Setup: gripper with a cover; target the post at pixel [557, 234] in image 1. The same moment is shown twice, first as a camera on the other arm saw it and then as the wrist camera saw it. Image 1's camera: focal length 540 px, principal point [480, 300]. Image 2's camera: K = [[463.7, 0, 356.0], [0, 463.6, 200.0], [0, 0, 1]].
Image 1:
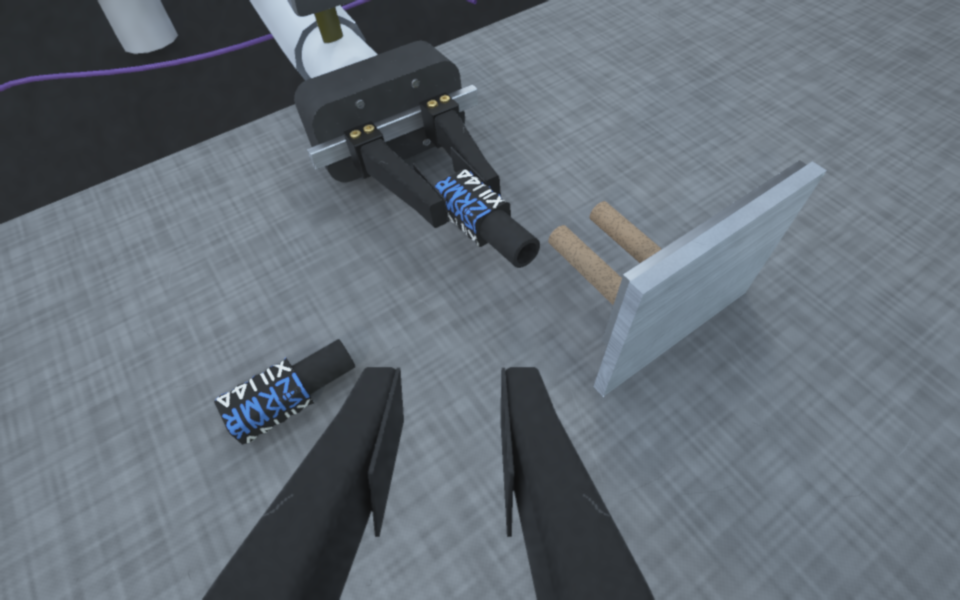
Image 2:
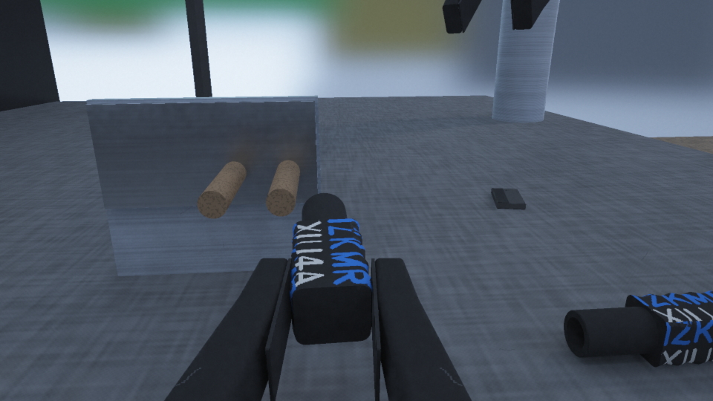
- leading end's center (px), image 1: [526, 253]
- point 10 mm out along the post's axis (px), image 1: [543, 221]
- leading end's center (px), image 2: [324, 212]
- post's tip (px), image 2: [280, 202]
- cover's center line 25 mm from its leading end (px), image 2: [326, 246]
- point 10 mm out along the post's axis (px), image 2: [278, 211]
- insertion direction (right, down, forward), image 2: [-0.08, -0.30, 0.95]
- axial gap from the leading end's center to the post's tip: 2 mm
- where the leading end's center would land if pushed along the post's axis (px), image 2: [323, 211]
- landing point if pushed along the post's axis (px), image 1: [529, 256]

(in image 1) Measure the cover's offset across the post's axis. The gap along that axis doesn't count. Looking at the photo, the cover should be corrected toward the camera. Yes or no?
No

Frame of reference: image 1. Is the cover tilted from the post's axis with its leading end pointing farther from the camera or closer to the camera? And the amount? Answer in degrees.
5° closer

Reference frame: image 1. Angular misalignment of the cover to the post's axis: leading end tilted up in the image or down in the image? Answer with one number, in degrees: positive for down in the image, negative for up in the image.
-4

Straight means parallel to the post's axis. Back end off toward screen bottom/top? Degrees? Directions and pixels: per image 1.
Toward screen bottom, 4°
